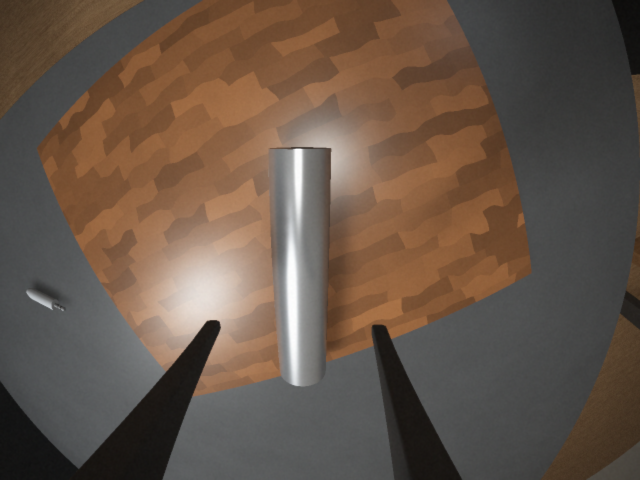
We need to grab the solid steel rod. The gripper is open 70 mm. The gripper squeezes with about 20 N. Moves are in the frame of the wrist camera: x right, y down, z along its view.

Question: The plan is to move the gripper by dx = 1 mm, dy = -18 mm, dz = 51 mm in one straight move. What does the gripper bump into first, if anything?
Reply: The table
